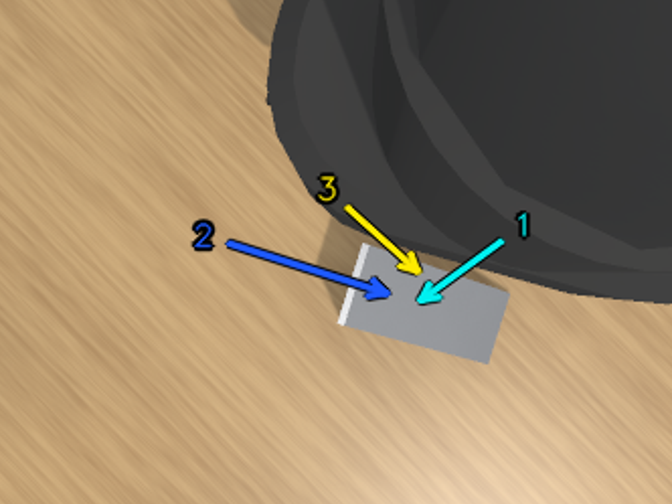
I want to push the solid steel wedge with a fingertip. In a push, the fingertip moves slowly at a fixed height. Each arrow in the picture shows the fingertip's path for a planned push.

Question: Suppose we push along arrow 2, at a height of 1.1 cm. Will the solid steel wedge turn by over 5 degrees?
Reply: No.
